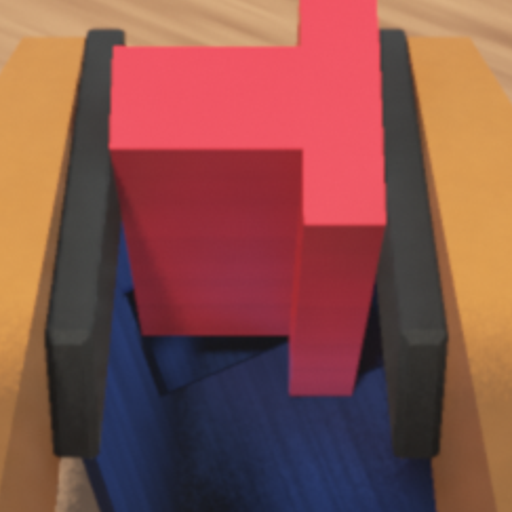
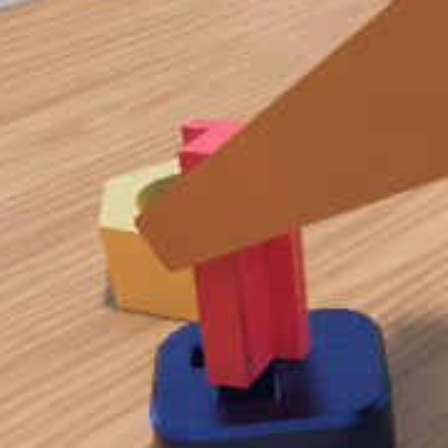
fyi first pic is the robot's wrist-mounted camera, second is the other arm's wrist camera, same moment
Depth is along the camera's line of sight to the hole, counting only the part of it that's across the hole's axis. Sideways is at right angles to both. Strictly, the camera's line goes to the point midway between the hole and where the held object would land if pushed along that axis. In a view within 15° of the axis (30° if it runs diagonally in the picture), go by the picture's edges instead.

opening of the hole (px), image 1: (249, 296)
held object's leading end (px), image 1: (246, 293)
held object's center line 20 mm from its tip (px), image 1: (246, 198)
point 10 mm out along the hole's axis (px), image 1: (231, 253)
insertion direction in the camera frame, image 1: [0.13, 0.45, 0.88]
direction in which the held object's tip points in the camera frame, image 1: [0.00, 0.46, 0.89]
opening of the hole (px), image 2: (247, 369)
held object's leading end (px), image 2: (247, 363)
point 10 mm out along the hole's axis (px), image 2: (238, 315)
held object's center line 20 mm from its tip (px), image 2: (233, 243)
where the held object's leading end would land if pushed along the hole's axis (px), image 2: (248, 370)
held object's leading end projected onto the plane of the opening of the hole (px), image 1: (248, 298)

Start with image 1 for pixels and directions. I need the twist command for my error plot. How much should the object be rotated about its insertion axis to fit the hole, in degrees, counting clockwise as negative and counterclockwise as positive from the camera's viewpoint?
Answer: 22°

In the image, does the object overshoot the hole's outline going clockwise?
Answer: Yes.

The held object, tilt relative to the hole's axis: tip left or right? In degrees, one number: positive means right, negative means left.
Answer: -7

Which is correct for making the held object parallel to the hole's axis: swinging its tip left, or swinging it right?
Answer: right

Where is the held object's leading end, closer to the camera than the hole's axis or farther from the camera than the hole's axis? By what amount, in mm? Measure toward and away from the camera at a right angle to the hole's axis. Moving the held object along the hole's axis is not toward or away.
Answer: 0 mm
